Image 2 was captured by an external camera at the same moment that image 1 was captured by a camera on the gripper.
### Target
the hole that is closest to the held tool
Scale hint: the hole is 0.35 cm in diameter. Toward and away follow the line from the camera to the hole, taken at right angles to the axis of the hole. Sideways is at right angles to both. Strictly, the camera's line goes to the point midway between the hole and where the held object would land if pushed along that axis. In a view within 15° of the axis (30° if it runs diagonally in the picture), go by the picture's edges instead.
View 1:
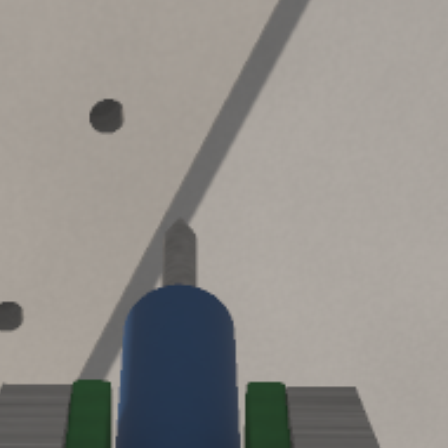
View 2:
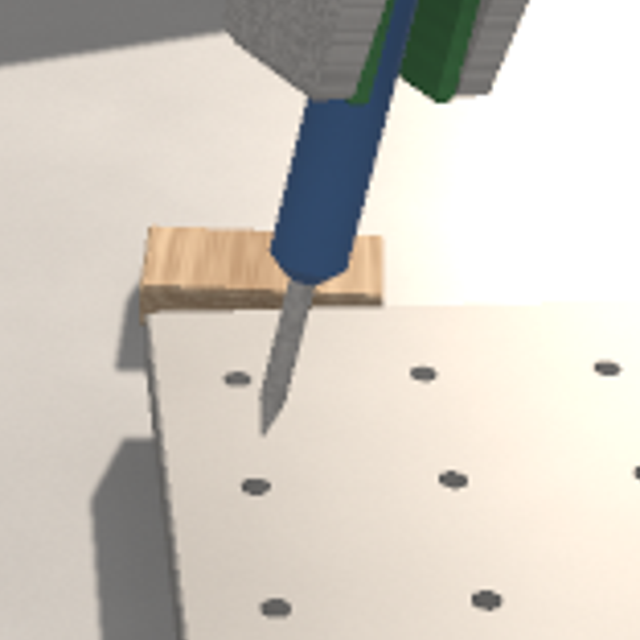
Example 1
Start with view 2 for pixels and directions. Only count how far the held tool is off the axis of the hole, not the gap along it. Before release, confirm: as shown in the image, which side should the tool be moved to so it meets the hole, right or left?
Right
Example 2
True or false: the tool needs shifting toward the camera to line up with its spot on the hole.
False
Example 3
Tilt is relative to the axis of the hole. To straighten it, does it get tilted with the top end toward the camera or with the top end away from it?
Top toward
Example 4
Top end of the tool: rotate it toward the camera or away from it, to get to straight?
Toward
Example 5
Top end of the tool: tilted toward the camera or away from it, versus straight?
Away
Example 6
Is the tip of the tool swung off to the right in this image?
No.
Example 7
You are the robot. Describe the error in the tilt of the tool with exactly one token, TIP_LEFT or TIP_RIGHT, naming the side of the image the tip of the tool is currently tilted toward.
TIP_LEFT
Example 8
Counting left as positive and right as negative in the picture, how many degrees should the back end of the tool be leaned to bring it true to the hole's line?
11°
